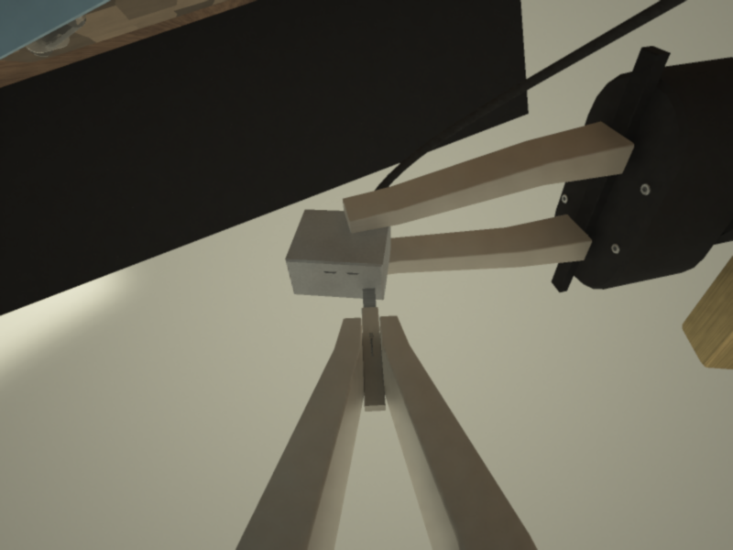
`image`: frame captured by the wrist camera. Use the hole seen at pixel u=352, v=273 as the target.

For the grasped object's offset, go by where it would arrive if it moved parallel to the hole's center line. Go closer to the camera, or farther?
Closer.
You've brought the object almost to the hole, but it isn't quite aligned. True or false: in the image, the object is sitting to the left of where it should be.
False
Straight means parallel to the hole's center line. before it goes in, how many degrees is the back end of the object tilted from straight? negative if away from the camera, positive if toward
+8°
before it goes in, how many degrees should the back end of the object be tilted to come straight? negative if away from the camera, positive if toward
-8°
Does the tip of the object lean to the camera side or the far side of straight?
It leans to the far side, by 8°.
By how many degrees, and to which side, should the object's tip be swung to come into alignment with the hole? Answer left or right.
8 degrees, right
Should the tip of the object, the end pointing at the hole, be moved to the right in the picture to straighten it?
Yes
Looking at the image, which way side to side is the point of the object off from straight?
Left
